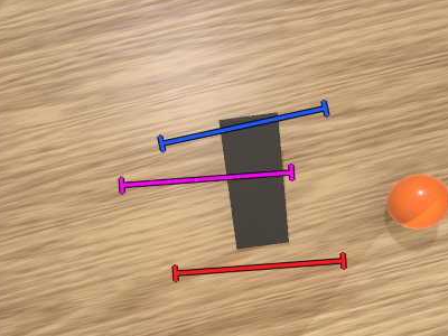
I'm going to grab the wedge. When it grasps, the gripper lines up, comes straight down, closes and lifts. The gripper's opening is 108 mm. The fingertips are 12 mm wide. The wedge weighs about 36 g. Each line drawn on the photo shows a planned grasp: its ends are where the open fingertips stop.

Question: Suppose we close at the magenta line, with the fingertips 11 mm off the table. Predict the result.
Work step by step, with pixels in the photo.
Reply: Open fingertips: [121, 185] and [291, 172]
Way in: clear.
The fingers overlap it by 8 mm from their tips.
Width at the pads: 34 mm
Once gripped, the pads press on it head-on.
Weight: about 36 g
Center of mass: [253, 170], 4 mm horizontally from the middle of where it's gripped
The pads can hold that.
Answer: It's held firmly, and lifts cleanly.
